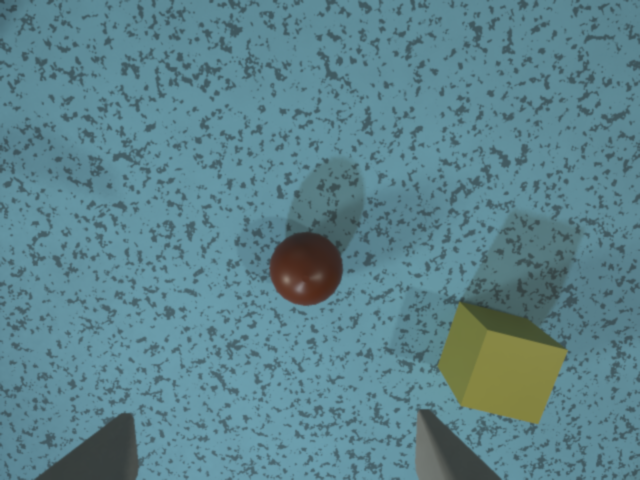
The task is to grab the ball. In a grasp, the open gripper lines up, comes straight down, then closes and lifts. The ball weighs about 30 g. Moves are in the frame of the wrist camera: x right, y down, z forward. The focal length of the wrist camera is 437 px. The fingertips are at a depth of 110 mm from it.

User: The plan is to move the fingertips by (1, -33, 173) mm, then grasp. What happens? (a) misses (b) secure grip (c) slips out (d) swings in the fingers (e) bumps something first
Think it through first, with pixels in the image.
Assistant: Open fingertips: (249, 267) and (358, 266)
Their height above the table: 12 mm
Way in: clear.
The fingers overlap it by 34 mm from their tips.
Width at the pads: 45 mm
Once gripped, the pads press on it head-on.
Weight: about 30 g
Center of mass: (306, 268), 2 mm horizontally from the middle of where it's gripped
The pads can hold that.
Answer: b

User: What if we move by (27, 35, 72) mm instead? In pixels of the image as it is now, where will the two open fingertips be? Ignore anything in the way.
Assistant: (273, 446) and (442, 444)
